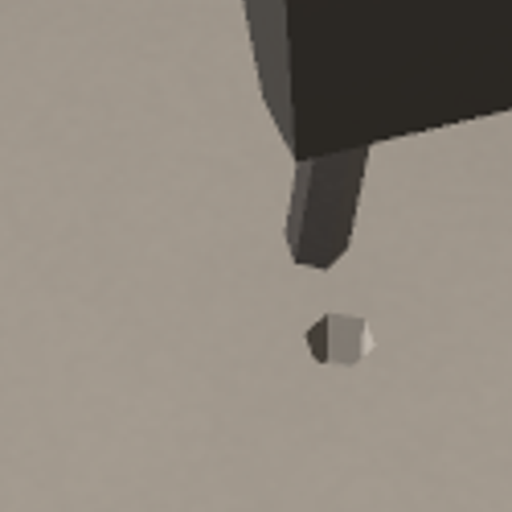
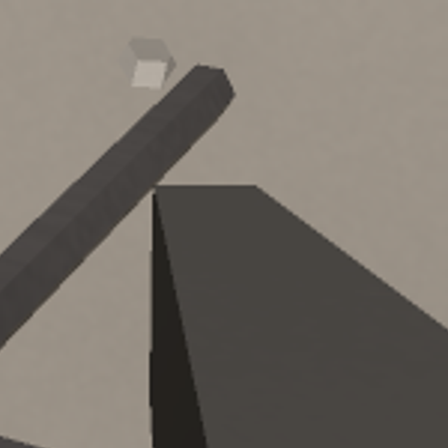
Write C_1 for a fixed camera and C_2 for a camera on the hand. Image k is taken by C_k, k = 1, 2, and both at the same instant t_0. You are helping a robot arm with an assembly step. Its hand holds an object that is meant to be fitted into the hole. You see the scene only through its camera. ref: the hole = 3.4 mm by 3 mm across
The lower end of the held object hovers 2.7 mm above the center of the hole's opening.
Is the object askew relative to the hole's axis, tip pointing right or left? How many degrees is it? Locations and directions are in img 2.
17° right
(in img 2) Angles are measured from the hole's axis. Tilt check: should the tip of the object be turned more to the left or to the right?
left
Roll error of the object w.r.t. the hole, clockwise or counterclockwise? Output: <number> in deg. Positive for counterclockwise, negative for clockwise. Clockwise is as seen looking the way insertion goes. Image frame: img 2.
0
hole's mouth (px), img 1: (339, 340)
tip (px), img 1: (316, 242)
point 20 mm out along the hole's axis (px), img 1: (342, 54)
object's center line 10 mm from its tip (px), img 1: (332, 156)
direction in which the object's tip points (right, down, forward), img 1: [-0.08, 0.37, 0.93]
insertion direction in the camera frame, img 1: [-0.01, 0.62, 0.79]
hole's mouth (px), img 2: (146, 62)
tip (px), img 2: (210, 88)
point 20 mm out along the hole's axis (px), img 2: (108, 230)
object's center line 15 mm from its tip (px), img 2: (103, 196)
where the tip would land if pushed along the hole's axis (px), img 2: (213, 68)
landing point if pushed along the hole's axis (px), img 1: (316, 278)
